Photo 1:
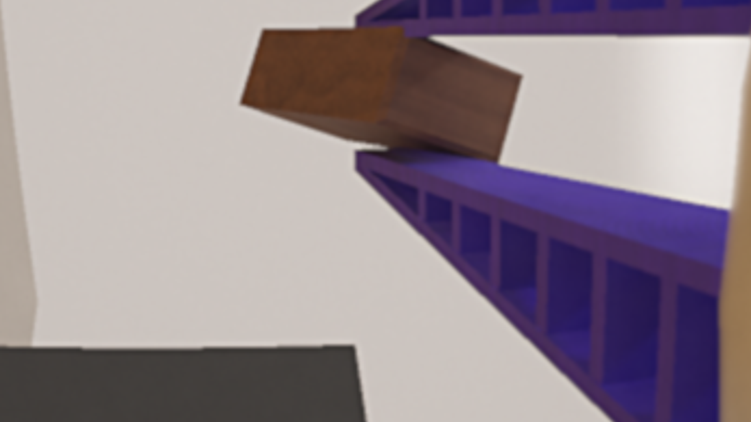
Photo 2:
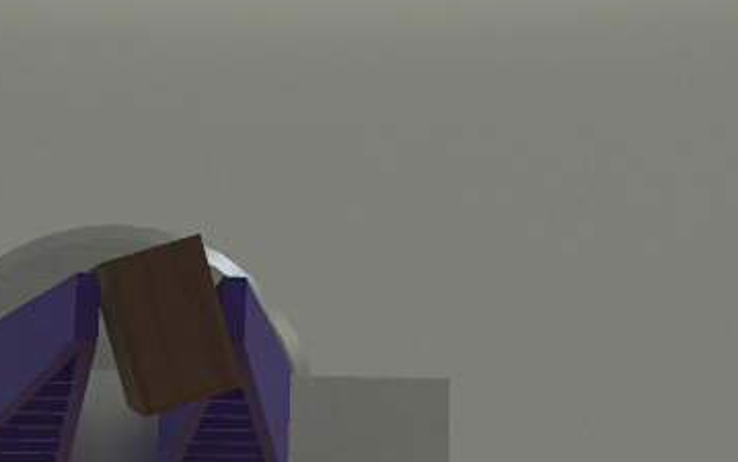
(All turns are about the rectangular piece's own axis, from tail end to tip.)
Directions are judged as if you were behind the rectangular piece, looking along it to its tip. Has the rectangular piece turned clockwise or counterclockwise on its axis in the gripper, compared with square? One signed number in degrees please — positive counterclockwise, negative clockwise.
-19
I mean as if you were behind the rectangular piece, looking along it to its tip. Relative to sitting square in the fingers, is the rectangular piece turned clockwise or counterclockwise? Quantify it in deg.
19° clockwise
